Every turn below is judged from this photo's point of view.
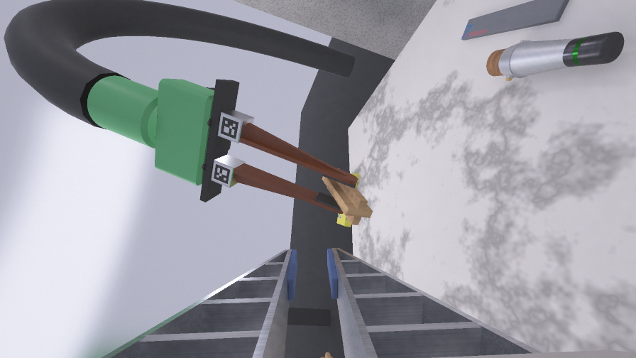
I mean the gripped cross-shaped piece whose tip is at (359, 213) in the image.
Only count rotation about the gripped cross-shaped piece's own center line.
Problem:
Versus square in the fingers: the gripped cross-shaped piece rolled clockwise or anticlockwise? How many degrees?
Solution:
0°
